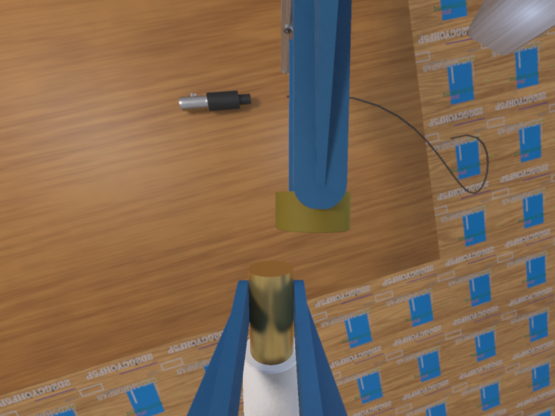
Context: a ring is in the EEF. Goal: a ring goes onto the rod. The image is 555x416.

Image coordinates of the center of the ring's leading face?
(311, 227)

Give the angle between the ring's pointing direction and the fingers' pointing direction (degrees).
0°

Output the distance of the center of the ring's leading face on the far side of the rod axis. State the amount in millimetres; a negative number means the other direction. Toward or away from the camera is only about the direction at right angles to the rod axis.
1

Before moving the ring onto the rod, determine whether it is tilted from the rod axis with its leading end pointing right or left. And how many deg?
left, 1°

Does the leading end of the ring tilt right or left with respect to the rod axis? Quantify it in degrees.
left, 1°

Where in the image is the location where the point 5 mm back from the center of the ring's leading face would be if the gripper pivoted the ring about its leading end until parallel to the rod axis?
(311, 216)

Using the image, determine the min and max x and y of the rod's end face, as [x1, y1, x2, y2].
[248, 260, 293, 277]

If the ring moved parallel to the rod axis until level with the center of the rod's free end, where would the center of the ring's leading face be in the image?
(311, 267)

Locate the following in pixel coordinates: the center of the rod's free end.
(270, 267)

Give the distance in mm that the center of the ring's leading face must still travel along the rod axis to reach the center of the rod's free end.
18 mm

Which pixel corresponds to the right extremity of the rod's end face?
(293, 268)

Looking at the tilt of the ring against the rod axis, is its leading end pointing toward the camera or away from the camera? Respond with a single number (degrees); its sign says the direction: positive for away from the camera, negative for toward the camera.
-4

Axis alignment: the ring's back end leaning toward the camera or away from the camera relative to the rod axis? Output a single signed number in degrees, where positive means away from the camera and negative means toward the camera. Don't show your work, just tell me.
4

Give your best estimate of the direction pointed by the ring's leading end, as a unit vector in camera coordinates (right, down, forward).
[-0.01, 1.00, 0.04]
